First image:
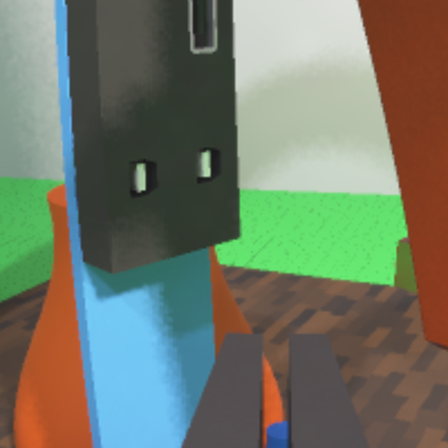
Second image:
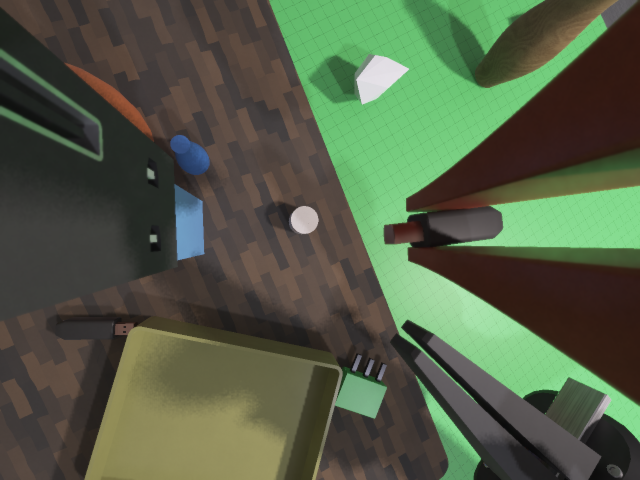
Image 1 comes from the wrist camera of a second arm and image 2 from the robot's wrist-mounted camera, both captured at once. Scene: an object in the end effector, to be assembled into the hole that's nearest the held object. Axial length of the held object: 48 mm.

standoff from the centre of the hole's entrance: 77 mm
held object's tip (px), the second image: [388, 234]
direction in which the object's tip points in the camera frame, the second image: [-0.96, 0.11, -0.26]
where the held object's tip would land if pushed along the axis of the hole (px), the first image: [139, 190]
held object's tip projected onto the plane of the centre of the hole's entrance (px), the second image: [159, 242]
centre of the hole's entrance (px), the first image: [143, 177]
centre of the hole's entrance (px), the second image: [155, 238]
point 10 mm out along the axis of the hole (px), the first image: [169, 184]
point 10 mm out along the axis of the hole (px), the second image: [190, 237]
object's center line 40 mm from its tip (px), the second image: [478, 223]
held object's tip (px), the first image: [406, 257]
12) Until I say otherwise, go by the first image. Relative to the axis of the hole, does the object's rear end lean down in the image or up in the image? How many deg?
down, 2.4°
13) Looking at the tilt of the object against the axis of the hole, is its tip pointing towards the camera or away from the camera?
towards
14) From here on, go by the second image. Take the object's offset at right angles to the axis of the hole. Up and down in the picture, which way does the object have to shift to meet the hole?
Up
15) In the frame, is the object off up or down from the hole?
down
